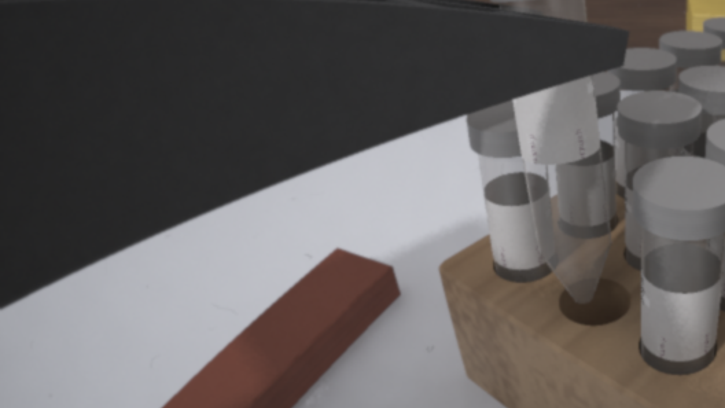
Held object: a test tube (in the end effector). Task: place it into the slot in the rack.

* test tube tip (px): (583, 298)
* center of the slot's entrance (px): (594, 300)
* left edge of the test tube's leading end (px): (575, 299)
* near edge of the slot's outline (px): (596, 325)
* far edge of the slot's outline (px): (593, 278)
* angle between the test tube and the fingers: 77 deg
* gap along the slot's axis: 3.6 mm
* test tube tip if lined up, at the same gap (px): (594, 288)
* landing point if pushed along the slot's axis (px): (584, 310)
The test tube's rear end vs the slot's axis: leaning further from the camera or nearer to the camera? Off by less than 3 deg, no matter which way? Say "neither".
further
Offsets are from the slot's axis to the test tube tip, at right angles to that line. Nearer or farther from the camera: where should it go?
farther
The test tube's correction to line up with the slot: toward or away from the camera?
Away
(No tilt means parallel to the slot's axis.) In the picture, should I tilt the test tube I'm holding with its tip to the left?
Yes
